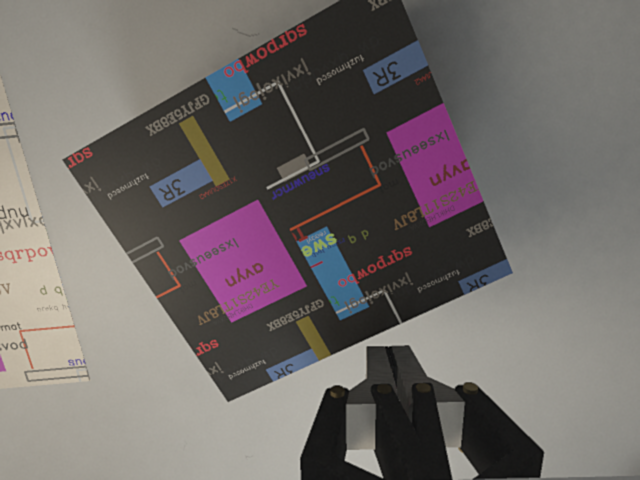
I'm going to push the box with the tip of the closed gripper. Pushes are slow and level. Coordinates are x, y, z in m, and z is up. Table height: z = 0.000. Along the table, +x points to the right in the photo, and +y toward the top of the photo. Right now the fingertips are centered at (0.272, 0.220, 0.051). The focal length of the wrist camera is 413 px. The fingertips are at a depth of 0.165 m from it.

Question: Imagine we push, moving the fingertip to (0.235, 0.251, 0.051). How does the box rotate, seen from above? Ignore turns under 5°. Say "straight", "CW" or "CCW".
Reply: CW

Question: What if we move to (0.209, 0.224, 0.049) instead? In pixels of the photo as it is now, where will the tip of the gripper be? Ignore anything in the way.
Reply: (230, 354)

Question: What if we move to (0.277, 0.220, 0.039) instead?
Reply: (395, 349)

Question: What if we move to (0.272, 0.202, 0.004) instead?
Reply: (371, 344)

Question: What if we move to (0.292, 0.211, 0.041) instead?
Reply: (428, 372)
